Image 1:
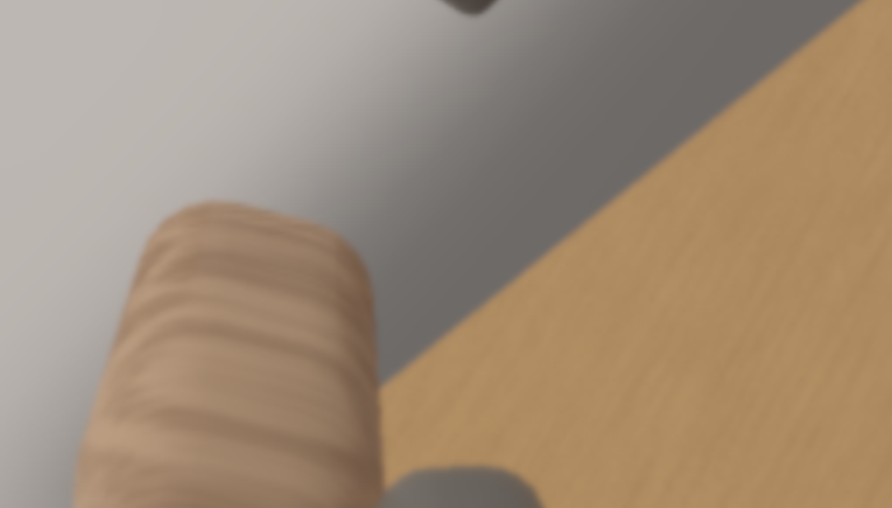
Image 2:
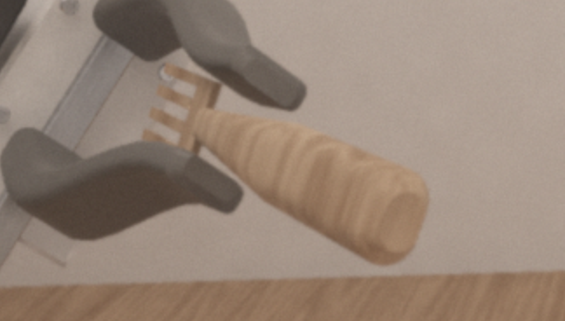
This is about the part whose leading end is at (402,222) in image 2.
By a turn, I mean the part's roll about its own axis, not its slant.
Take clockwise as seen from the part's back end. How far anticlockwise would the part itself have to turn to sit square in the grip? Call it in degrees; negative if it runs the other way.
15

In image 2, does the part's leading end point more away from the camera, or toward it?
Toward
